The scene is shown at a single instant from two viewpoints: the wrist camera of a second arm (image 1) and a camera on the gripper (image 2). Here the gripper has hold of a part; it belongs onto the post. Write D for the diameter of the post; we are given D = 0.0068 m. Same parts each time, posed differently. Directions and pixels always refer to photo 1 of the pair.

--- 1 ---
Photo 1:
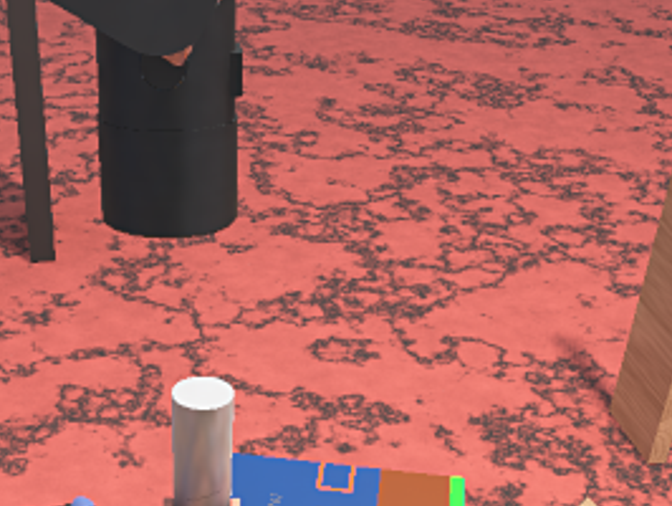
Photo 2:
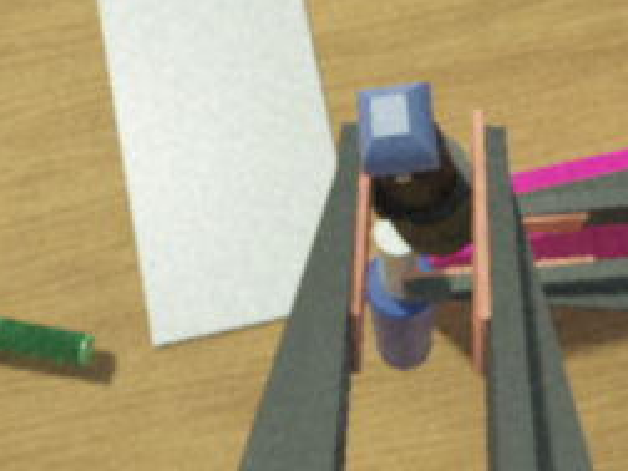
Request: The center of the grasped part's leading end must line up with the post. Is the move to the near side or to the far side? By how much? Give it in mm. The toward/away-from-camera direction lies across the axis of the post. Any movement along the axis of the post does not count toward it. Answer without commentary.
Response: 5.6 mm to the far side
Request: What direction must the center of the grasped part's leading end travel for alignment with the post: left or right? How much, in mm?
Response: 3.4 mm right
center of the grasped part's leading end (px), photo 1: (169, 219)
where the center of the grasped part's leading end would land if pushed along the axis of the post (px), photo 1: (170, 420)

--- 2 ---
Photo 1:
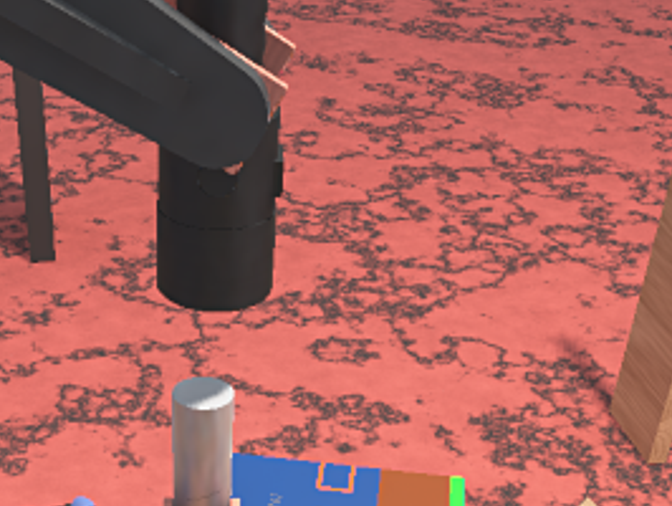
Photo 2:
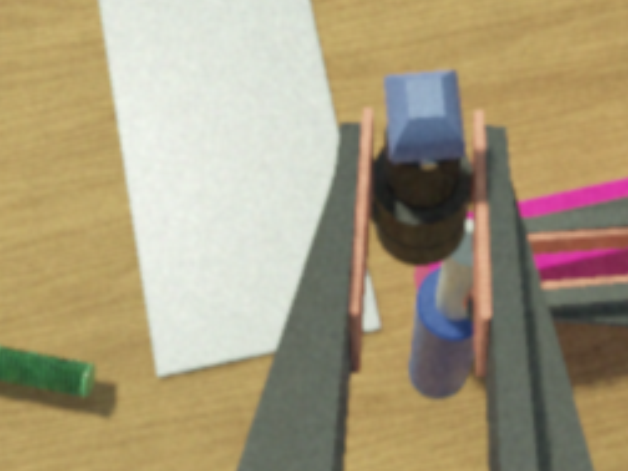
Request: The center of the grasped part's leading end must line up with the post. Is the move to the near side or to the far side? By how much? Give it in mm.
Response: 7.2 mm to the near side
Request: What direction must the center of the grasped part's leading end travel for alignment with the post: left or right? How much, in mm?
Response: 1.1 mm left
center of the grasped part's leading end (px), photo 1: (214, 287)
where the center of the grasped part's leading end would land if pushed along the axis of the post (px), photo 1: (213, 359)

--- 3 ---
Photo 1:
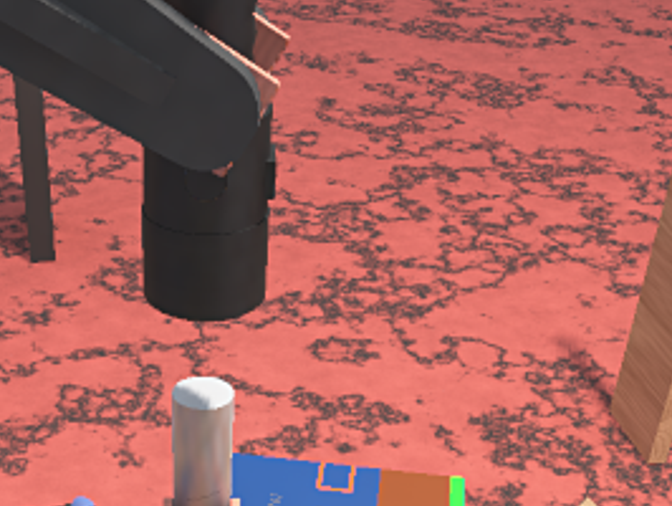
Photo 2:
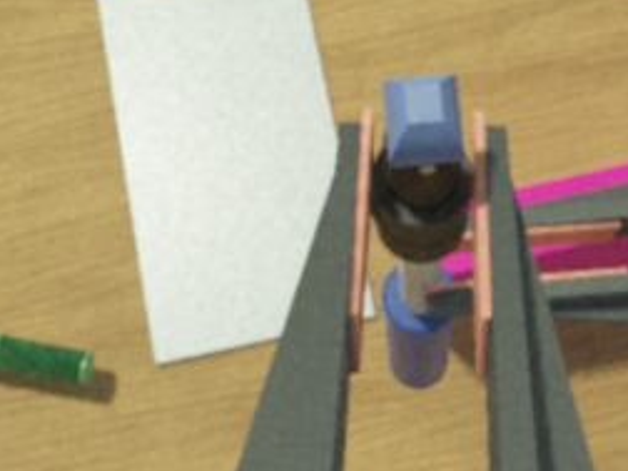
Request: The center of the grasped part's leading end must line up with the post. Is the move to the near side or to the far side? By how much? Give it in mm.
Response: 0.0 mm
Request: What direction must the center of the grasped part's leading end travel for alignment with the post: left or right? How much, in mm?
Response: 0.0 mm
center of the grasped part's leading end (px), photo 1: (204, 293)
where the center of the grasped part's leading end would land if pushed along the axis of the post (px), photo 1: (203, 392)
